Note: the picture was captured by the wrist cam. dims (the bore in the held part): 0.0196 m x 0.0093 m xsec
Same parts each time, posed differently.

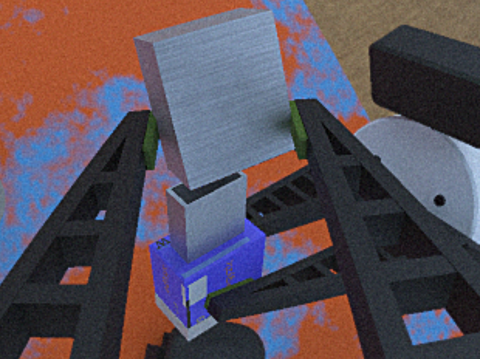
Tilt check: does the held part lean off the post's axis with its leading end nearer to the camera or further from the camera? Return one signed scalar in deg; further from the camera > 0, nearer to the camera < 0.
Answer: -14
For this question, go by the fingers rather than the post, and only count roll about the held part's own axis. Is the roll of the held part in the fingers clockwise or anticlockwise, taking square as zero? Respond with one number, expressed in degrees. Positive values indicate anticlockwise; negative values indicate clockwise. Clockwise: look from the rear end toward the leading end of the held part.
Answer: 24
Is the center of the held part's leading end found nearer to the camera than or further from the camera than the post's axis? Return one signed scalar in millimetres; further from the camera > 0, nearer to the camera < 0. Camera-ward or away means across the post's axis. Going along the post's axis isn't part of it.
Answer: -5.9
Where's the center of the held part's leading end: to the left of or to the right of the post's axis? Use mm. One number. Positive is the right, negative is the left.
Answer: 5.3
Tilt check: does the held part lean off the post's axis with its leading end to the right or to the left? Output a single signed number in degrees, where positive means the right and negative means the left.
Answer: 12
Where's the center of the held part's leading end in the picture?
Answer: (231, 159)

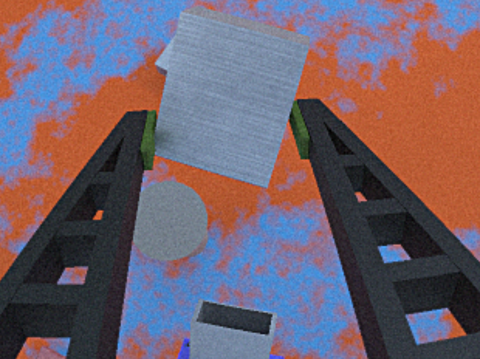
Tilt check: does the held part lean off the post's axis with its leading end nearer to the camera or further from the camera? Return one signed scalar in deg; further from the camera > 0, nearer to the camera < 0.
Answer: -5
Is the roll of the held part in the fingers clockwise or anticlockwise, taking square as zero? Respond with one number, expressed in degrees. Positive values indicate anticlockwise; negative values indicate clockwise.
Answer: -12
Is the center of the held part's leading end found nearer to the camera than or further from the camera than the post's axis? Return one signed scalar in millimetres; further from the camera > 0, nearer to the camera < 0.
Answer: 14.2
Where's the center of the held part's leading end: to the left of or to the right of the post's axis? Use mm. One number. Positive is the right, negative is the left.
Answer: -7.4
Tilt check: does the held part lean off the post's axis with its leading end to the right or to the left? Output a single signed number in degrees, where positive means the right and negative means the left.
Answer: -9
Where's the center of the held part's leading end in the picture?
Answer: (214, 159)
